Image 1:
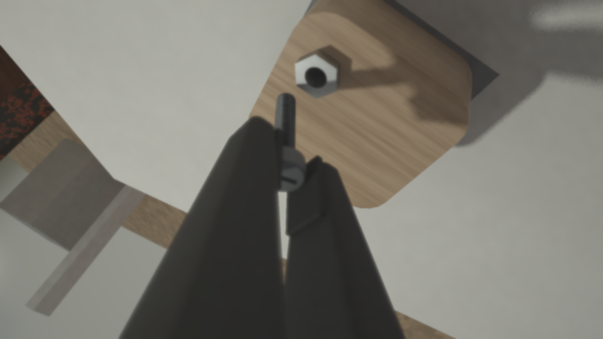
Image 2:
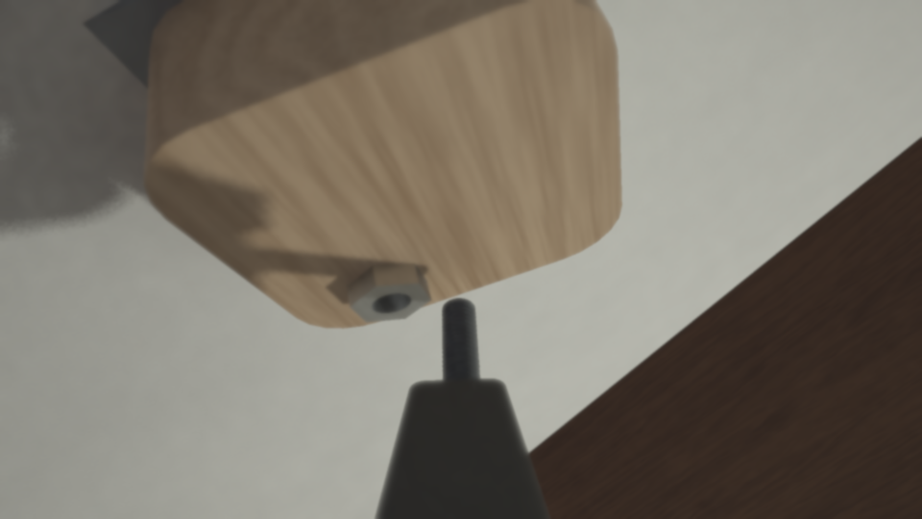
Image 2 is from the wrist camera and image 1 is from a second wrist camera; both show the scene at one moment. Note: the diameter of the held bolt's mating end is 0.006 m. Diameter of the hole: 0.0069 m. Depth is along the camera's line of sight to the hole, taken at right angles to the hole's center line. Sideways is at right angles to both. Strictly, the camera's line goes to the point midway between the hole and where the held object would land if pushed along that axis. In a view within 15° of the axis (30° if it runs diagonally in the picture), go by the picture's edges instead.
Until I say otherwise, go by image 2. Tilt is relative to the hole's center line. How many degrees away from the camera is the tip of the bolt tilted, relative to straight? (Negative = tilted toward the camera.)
17°
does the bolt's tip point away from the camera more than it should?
yes
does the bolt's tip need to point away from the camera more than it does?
no
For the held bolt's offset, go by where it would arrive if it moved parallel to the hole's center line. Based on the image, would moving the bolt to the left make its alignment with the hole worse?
No
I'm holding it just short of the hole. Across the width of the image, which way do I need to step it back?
To the left.
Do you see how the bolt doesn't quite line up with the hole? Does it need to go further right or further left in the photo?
It needs to go further left.
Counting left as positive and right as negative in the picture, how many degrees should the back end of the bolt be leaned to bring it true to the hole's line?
-10°
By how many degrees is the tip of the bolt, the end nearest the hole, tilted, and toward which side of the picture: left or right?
10° to the right
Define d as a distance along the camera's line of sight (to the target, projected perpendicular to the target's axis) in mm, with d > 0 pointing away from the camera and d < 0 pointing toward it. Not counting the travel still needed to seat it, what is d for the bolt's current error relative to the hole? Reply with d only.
1.6
